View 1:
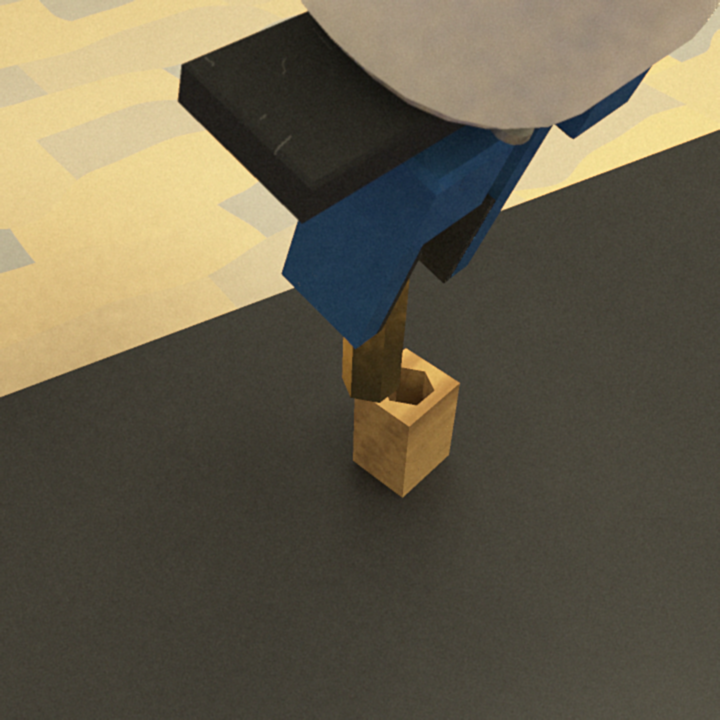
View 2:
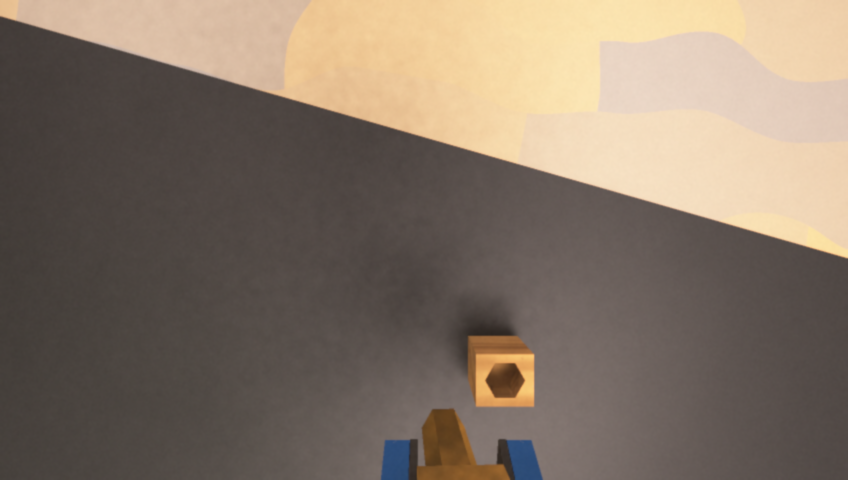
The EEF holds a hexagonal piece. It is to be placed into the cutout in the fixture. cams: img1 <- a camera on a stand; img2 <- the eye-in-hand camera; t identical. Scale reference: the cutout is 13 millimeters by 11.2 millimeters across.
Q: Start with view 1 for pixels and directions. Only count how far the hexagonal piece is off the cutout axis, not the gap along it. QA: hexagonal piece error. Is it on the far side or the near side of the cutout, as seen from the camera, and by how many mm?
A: Near side, 20.1 mm
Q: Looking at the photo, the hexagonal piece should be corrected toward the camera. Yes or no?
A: No
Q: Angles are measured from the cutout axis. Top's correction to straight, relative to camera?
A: 3° toward the camera.
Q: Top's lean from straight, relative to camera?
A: 3° away from the camera.
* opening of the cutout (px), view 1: (407,385)
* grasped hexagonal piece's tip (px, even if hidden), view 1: (370,384)
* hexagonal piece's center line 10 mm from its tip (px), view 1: (372,347)
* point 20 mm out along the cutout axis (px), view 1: (412,323)
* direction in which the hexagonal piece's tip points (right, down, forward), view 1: [-0.04, 0.73, 0.68]
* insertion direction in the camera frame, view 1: [-0.02, 0.70, 0.71]
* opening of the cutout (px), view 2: (505,380)
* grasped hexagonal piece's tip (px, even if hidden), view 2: (443,426)
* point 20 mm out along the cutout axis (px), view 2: (517,402)
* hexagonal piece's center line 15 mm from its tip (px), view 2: (448,450)
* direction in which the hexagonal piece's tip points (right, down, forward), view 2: [-0.04, 0.00, 1.00]
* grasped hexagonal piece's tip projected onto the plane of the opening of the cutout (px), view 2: (440,399)
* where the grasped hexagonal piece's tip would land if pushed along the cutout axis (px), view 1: (367,450)
